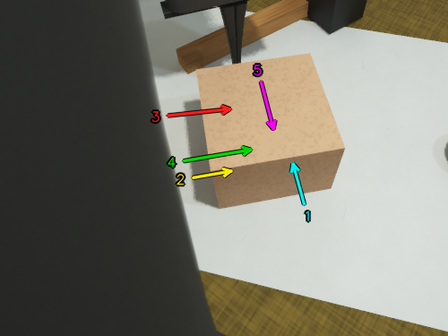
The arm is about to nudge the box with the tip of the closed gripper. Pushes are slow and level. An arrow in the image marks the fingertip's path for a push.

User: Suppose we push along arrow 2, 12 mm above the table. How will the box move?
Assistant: It slides, and turns counterclockwise by about 10° (seen from above).
